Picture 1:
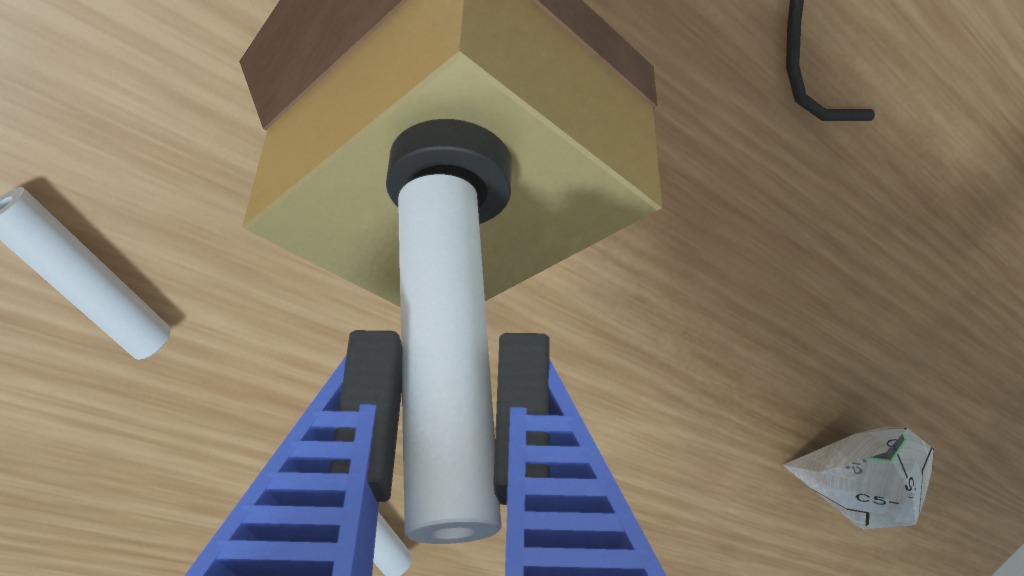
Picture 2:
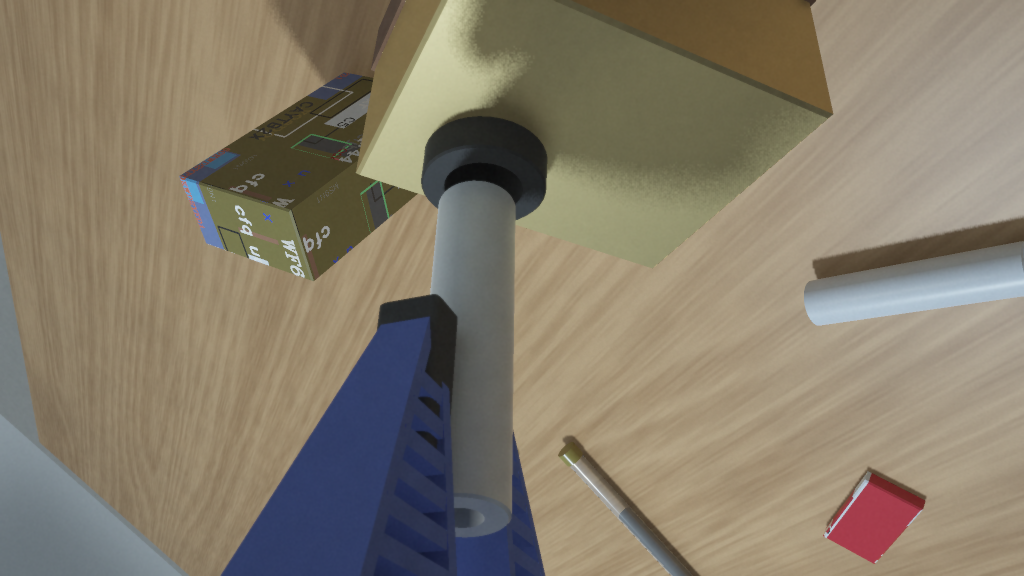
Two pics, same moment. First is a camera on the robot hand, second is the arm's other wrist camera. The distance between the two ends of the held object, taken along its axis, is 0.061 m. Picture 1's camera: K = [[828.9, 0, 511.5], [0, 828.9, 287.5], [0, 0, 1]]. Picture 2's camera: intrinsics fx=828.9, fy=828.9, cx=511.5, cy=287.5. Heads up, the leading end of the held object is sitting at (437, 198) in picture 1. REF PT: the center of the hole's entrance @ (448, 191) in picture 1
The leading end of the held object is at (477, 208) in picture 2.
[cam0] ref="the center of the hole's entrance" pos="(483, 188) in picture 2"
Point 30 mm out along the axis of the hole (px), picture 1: (436, 327)
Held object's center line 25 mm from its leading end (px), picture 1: (443, 318)
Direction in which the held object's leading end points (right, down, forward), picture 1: [-0.08, -0.87, 0.49]
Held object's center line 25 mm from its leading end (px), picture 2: (471, 314)
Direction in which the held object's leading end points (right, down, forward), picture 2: [0.01, -0.78, 0.63]
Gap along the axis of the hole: 3 mm
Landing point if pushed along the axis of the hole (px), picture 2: (478, 195)
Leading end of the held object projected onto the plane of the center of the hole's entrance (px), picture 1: (439, 185)
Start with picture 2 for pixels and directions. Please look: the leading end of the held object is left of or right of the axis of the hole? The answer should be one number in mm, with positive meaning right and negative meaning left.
-1
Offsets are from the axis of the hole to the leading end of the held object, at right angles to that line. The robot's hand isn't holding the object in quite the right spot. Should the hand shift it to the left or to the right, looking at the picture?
It should shift it to the right.
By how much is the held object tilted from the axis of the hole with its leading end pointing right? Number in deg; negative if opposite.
-1
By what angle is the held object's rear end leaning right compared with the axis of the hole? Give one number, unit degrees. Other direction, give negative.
+1
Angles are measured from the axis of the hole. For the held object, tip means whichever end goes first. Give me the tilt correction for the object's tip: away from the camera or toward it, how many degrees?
Toward the camera, 7°
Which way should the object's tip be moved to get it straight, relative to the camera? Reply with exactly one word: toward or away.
toward
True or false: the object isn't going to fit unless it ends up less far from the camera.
True
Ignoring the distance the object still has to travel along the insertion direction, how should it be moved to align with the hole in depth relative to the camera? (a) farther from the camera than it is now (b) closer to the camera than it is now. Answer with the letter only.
b
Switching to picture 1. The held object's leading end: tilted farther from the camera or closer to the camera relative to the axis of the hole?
Closer
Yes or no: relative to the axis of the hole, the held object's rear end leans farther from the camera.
Yes
